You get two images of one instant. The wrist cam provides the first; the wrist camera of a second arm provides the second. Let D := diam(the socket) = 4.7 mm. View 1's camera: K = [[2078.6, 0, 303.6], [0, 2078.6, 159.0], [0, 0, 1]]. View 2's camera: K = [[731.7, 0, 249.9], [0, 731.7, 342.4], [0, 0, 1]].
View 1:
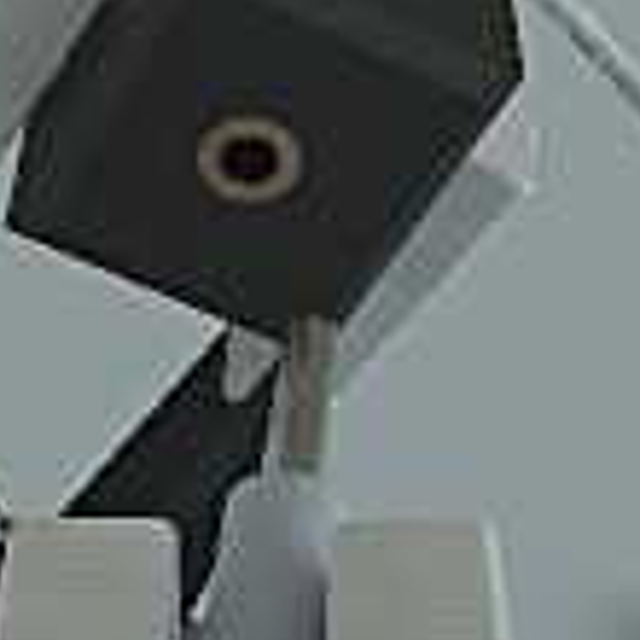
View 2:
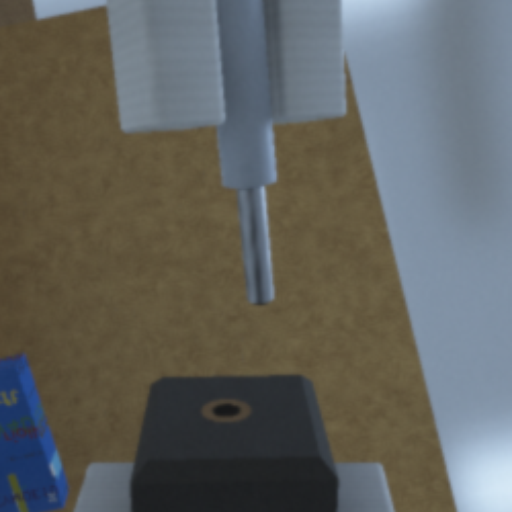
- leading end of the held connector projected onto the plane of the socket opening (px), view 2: (260, 408)
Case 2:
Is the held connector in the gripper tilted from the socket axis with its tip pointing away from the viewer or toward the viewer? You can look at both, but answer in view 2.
away
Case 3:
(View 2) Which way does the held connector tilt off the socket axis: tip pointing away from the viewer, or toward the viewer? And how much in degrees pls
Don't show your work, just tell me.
away, 2°
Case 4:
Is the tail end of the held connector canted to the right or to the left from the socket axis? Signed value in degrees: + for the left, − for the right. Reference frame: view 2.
5
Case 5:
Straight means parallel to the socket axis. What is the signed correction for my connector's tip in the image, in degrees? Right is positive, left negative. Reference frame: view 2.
-5°
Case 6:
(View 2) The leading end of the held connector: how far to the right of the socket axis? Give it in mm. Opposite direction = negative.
5
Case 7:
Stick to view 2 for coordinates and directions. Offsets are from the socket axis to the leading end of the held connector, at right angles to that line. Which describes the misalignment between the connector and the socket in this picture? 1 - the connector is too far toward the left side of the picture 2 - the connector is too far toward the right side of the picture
2
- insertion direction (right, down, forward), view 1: [0.00, -0.58, 0.82]
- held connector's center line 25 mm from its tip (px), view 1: (272, 596)
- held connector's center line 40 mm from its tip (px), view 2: (233, 9)
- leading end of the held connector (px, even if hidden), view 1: (313, 334)
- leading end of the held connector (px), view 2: (260, 302)
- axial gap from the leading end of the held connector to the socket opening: 18 mm
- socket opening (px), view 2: (226, 410)
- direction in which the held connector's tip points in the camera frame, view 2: [0.09, 0.91, 0.41]
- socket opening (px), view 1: (249, 160)
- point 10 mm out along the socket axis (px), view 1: (245, 239)
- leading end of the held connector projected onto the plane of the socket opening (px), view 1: (313, 185)
